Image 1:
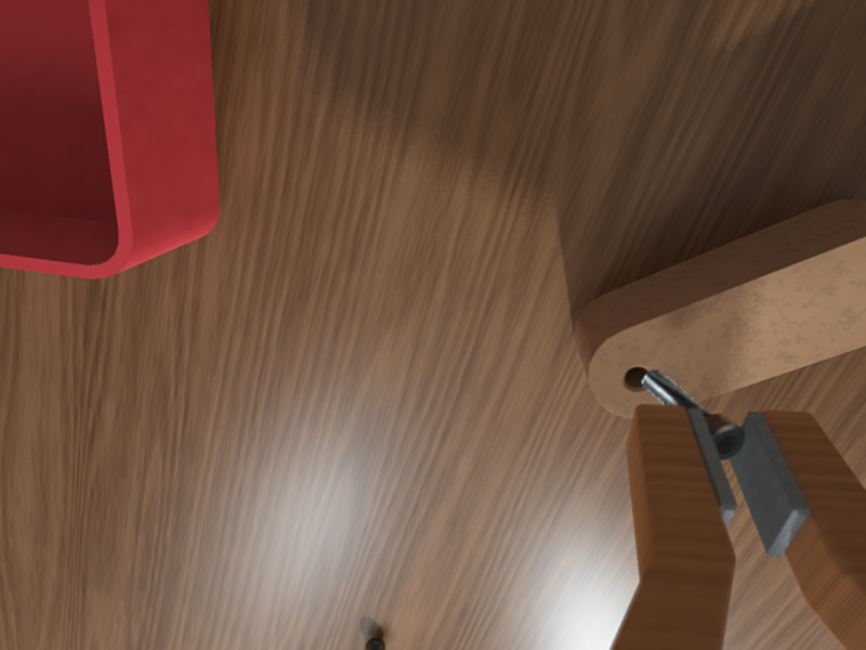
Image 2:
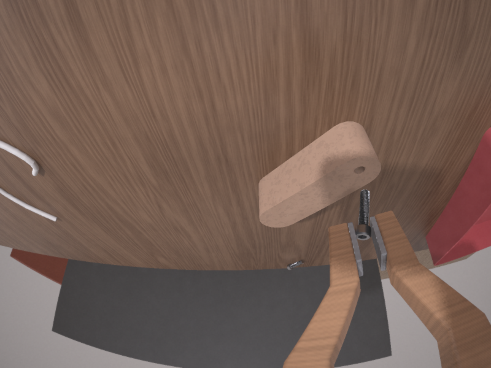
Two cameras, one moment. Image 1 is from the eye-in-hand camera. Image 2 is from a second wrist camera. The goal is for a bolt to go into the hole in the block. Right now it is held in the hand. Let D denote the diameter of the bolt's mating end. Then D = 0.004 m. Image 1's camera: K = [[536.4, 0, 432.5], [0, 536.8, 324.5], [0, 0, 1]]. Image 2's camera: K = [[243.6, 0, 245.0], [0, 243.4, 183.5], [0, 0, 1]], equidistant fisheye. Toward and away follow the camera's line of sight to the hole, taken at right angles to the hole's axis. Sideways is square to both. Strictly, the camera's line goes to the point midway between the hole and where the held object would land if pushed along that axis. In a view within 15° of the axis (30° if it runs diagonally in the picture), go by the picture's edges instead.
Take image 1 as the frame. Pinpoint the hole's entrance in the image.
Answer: x=637, y=378

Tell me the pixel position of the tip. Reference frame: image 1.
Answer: x=652, y=378

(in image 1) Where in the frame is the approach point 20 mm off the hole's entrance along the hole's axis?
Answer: x=668, y=438

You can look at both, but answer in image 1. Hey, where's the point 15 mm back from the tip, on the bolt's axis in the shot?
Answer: x=707, y=427

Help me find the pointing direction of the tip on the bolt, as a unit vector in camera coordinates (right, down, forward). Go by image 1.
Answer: [-0.19, -0.40, 0.90]

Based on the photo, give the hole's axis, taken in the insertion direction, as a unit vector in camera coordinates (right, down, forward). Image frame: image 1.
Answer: [0.11, -0.37, 0.92]

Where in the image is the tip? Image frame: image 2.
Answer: x=365, y=192

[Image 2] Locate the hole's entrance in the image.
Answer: x=359, y=171

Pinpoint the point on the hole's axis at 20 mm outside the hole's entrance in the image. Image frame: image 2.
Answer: x=373, y=214

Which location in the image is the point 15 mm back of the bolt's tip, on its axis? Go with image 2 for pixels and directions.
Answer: x=363, y=226

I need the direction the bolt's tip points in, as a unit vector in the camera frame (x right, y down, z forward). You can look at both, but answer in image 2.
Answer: [0.30, -0.80, 0.52]

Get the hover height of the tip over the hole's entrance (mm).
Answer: 7.6 mm

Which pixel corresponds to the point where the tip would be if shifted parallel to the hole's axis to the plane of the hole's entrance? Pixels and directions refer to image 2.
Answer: x=360, y=177

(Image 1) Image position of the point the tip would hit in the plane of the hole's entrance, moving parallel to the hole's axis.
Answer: x=641, y=359

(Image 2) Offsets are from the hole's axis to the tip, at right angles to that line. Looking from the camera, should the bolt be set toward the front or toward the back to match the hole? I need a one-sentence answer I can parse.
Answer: It should be set toward the front.

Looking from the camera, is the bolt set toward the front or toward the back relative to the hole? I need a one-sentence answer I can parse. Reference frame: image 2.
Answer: It is set toward the back.

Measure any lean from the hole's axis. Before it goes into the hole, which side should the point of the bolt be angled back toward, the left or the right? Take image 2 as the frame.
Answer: It should be angled back toward the left.

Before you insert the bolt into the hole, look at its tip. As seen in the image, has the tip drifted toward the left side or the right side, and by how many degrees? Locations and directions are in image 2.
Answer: The right side, 16.6 degrees

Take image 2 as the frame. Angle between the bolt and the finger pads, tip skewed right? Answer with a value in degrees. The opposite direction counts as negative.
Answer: 17.8

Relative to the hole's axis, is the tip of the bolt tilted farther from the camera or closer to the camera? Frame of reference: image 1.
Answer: closer

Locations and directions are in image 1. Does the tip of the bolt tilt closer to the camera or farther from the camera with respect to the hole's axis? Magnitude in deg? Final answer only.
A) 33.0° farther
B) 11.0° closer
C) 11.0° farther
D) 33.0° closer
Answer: B
